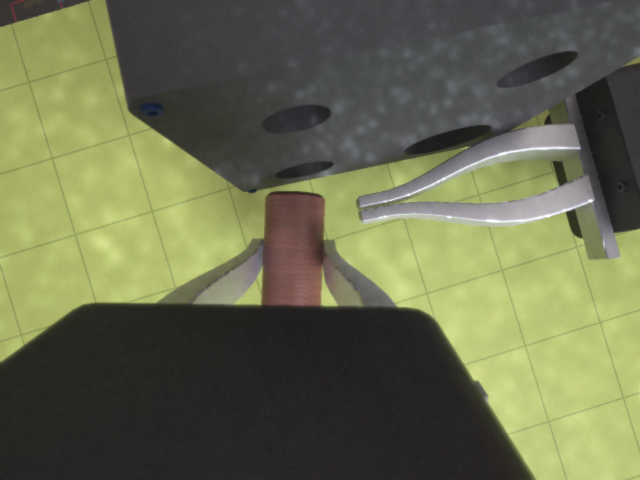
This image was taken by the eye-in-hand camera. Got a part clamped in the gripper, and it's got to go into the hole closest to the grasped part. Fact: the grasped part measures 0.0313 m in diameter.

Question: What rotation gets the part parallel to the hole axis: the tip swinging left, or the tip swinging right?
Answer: left

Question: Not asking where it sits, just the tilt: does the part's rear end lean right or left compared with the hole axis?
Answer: left

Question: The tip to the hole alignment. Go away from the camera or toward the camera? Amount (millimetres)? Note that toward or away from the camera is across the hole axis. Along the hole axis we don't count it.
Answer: Unclear from this view: somewhere between 9.0 mm toward and 2.0 mm away. I'd look again from closer, or from another side.

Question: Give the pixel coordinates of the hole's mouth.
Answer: (304, 170)

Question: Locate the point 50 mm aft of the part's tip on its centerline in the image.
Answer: (291, 290)

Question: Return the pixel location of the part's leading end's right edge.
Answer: (321, 195)

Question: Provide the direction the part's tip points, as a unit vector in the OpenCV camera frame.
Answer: [0.04, -1.00, 0.01]

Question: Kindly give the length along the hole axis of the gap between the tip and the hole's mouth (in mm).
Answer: 11.6 mm

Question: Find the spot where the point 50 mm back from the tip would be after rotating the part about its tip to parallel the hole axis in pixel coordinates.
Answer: (315, 287)

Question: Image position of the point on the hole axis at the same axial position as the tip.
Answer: (309, 192)

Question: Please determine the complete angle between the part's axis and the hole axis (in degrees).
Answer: 14°
